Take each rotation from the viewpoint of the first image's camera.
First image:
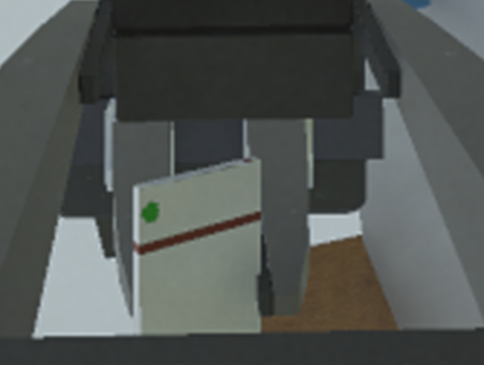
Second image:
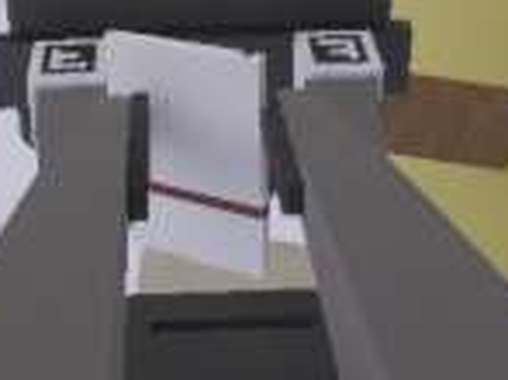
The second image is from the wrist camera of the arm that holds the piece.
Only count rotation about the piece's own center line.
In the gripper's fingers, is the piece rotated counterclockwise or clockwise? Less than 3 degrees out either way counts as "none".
Counterclockwise
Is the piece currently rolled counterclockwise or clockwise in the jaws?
Counterclockwise
